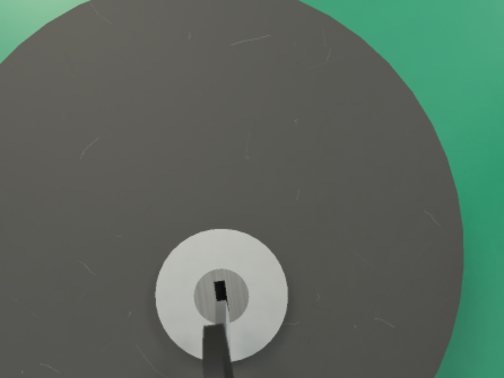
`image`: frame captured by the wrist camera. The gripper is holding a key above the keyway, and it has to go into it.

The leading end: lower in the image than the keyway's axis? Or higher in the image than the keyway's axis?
lower

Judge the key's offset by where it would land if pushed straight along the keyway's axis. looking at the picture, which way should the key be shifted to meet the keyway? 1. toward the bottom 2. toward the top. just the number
2

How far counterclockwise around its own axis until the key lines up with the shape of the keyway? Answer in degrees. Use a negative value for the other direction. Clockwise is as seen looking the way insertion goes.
0

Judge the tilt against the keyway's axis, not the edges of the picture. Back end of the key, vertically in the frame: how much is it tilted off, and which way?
22°, down

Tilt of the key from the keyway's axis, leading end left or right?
left

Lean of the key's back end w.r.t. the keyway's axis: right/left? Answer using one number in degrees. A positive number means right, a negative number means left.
3

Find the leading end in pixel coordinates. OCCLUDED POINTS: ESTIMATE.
(222, 309)

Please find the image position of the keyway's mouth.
(221, 296)

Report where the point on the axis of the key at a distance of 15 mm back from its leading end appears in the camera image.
(223, 341)

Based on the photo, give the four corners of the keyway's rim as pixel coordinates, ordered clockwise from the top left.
(213, 281), (224, 280), (229, 311), (218, 312)

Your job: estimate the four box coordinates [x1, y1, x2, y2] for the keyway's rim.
[213, 280, 229, 312]

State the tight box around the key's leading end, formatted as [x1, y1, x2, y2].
[217, 304, 228, 314]

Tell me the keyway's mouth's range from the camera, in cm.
17.7 cm

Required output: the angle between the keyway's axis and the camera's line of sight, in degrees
4

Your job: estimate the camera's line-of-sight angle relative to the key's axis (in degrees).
25

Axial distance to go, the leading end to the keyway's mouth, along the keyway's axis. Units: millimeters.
Unclear from nearly end-on: roughly 9 to 27 mm. A side view would help.

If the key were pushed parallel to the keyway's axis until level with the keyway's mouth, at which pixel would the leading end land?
(226, 306)

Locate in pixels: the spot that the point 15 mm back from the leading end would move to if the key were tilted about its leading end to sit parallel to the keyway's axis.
(218, 314)
